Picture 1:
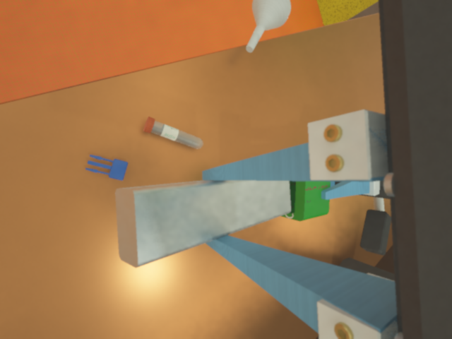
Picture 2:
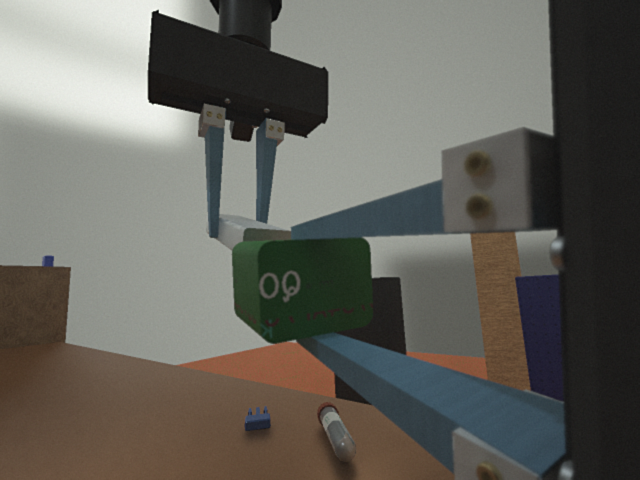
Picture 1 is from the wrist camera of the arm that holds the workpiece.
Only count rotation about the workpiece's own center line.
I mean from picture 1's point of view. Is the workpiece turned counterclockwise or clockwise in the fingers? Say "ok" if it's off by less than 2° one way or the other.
ok
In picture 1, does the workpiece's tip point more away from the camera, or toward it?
away
